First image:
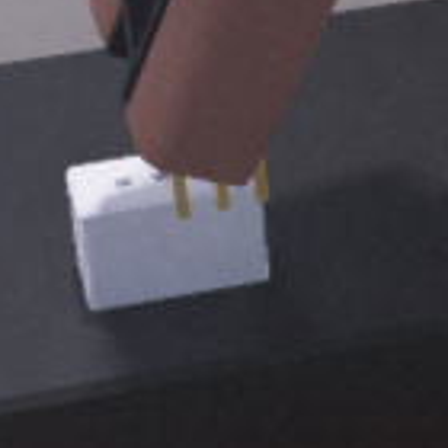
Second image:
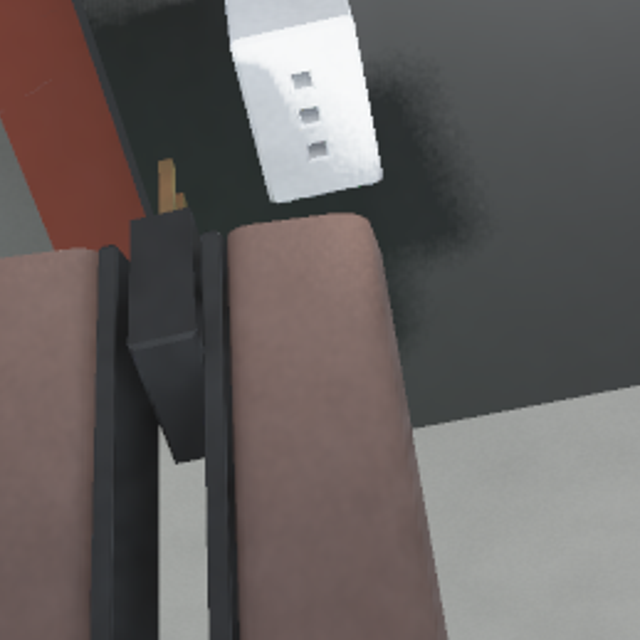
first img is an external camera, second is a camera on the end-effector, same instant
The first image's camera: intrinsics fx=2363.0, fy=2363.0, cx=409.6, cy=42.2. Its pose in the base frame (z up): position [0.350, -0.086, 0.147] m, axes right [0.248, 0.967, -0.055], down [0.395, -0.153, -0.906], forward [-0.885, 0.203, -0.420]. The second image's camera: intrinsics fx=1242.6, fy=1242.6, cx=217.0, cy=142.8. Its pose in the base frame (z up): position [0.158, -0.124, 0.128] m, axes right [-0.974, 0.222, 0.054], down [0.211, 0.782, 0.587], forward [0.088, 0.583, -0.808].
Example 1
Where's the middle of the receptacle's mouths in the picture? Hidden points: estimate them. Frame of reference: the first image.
[162, 175]
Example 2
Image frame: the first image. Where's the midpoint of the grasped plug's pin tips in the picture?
[223, 207]
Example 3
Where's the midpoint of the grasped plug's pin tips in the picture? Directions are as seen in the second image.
[178, 199]
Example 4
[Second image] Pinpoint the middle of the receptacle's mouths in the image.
[310, 117]
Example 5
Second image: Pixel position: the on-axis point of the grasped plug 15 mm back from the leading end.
[182, 324]
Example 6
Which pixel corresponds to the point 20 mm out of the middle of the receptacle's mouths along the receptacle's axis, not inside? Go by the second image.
[344, 288]
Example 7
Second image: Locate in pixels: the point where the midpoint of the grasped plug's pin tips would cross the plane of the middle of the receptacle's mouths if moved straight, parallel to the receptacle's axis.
[177, 183]
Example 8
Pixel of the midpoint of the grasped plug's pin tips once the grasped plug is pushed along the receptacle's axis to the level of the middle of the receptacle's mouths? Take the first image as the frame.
[225, 228]
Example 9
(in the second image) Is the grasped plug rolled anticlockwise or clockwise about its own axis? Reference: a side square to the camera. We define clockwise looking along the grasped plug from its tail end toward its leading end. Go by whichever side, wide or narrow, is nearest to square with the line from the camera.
Anticlockwise
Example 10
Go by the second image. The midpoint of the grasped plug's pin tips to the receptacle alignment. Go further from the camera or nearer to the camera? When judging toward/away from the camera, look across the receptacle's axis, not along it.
Nearer
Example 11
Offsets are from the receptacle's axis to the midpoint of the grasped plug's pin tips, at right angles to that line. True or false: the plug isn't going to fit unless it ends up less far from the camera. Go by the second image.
True
